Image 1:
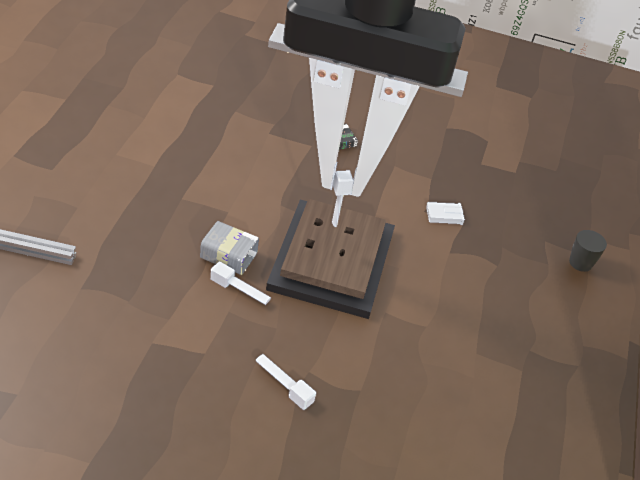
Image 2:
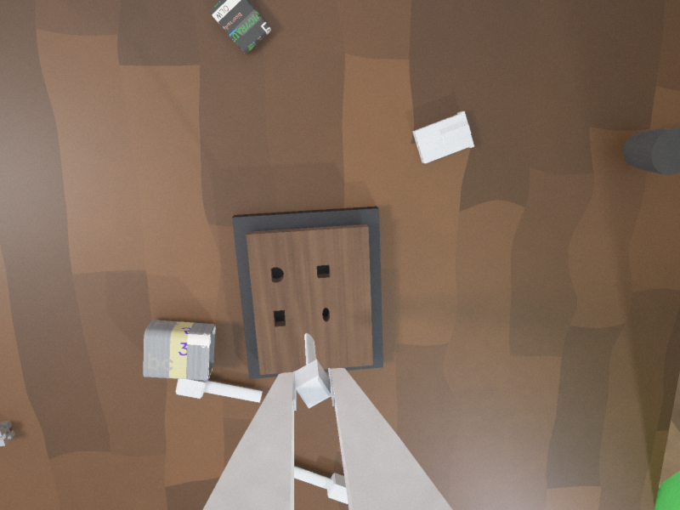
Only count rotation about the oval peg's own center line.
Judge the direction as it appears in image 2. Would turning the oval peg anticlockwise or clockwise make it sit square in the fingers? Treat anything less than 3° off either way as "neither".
clockwise

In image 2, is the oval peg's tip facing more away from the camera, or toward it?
away

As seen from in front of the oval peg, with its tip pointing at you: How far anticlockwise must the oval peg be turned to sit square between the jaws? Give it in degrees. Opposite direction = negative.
27

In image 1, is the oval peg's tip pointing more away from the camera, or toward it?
away
